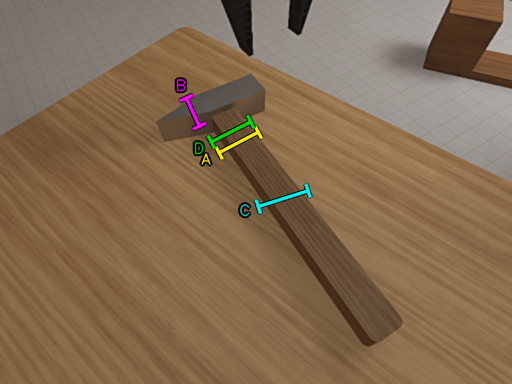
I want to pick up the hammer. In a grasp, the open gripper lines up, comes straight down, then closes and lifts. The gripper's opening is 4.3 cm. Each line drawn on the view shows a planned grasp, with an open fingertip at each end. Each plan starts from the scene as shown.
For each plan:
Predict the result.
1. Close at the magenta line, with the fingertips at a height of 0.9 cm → A finger hits the hammer on the way in.
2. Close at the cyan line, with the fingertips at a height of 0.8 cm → It swings in the fingers, since they grip too far from its center of mass.
